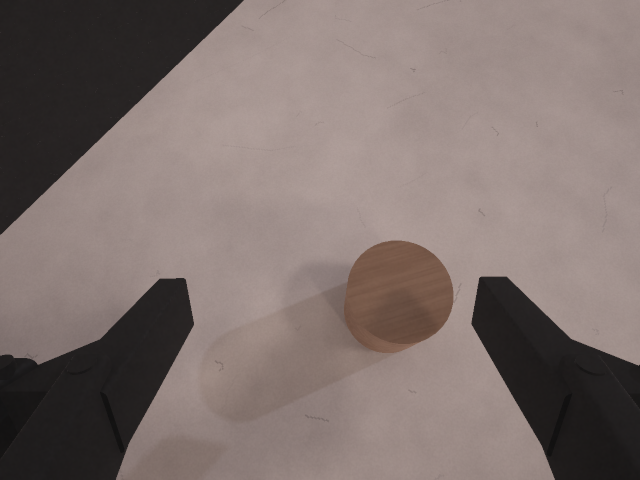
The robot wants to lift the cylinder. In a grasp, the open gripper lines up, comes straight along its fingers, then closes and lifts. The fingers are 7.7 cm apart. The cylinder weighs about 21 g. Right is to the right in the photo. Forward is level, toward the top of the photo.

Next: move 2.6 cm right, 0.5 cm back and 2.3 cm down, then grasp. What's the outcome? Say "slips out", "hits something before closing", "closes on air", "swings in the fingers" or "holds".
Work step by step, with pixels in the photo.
Open fingertips: (291, 332) and (534, 332)
Their height above the table: 3.5 cm
Way in: clear.
The fingers overlap it by 0.3 cm from their tips.
They meet a corner or a slope.
That's too steep for friction to hold.
Answer: slips out

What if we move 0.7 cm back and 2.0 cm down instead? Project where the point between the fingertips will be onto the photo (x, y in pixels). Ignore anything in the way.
(331, 337)

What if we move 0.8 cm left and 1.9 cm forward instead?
(303, 237)

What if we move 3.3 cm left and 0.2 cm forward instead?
(210, 295)

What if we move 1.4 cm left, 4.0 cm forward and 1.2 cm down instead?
(287, 194)

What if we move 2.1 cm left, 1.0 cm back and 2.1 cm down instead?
(265, 346)

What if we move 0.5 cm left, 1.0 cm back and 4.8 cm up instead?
(293, 300)

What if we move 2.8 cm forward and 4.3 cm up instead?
(329, 108)

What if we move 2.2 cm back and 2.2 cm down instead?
(332, 389)
